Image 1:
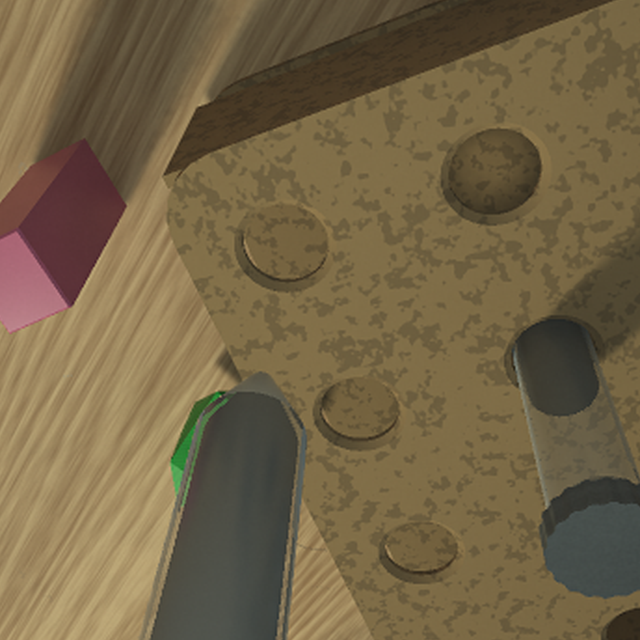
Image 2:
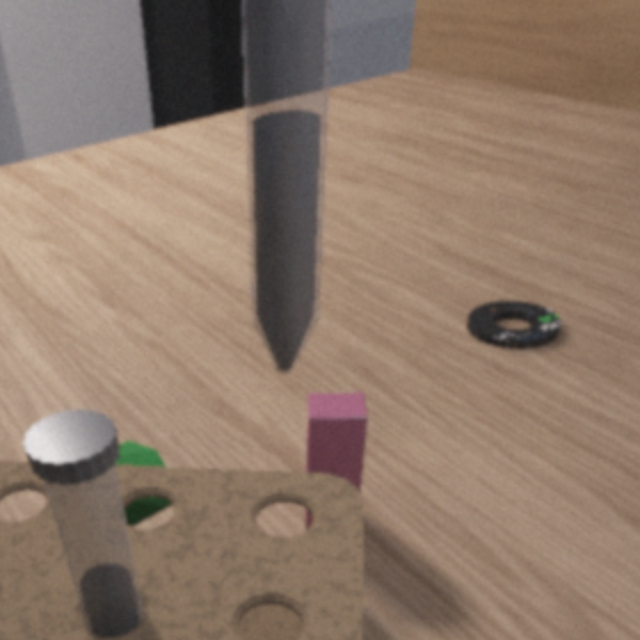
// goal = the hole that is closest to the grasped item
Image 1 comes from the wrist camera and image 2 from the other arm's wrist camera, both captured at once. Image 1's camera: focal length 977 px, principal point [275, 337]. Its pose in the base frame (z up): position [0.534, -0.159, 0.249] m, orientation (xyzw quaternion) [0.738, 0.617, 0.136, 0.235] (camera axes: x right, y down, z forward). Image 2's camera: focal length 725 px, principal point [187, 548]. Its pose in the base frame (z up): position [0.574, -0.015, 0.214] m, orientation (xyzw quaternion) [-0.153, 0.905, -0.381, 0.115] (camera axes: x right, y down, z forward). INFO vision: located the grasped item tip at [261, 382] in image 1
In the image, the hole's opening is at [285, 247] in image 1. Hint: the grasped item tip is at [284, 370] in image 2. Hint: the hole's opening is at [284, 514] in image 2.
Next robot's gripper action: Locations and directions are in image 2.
It's lined up and straight, so push it straight in.
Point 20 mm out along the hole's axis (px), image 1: [277, 290]
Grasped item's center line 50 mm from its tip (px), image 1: [222, 594]
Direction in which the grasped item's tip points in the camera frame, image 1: [0.09, -0.51, 0.85]
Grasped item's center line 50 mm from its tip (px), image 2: [286, 181]
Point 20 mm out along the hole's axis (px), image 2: [284, 466]
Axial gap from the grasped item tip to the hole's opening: 5.40 cm
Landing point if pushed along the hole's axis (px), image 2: [284, 514]
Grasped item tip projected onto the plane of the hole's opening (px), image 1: [286, 246]
